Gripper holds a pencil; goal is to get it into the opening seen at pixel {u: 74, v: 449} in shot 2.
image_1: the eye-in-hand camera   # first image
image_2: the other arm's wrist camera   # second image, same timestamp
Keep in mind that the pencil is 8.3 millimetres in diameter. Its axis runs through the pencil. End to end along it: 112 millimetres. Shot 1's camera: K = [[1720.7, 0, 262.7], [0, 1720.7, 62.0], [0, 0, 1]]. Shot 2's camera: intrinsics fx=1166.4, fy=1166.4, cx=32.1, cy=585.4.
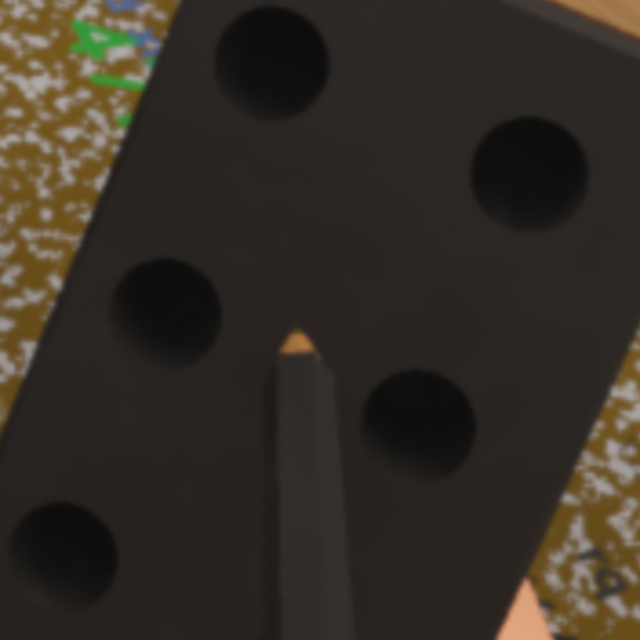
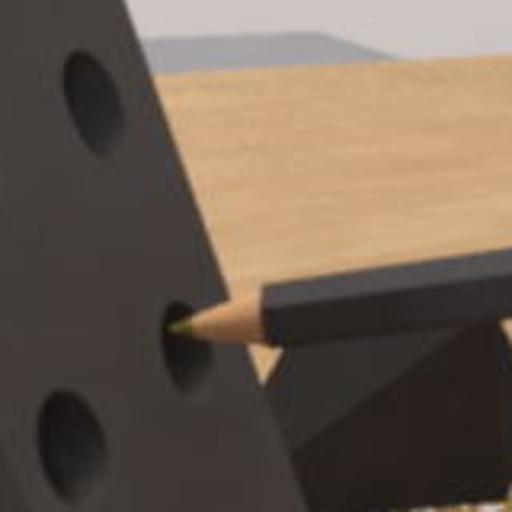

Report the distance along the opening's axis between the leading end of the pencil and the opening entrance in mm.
9 mm
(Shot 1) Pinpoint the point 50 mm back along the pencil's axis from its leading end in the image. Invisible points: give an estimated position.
[306, 574]
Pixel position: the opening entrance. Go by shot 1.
[165, 314]
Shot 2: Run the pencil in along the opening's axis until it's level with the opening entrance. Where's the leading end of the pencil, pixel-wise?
[111, 349]
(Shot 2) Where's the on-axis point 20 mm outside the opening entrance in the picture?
[217, 413]
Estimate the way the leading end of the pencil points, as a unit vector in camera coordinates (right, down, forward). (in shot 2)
[-0.92, 0.05, 0.39]
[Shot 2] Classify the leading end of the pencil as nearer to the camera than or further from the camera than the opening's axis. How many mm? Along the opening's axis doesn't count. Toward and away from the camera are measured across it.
Further, 15 mm
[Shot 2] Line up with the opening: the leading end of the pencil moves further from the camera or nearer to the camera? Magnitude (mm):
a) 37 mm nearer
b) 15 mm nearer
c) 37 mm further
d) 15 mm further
b
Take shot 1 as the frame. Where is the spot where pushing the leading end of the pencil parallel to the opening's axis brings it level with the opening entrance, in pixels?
[302, 315]
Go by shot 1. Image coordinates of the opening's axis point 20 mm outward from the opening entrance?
[138, 350]
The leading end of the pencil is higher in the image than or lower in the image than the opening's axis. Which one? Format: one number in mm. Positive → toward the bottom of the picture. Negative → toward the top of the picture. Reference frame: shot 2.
-11
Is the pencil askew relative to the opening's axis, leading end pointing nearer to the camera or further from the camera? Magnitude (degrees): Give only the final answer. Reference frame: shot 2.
Nearer, 13°
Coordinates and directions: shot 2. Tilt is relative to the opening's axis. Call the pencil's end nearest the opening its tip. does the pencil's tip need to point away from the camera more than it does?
yes
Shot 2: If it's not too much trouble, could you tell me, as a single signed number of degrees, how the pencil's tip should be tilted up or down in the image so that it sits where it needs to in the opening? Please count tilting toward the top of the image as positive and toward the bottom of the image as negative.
-9°
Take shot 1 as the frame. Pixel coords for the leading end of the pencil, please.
[296, 331]
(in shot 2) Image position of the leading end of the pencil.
[172, 330]
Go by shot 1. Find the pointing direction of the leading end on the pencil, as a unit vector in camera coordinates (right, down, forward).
[0.00, -0.32, 0.95]
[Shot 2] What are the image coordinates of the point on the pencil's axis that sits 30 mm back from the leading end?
[421, 296]
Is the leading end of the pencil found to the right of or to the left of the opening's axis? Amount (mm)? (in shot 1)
Right, 18 mm
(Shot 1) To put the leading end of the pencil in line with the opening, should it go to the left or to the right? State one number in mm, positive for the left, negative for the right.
18
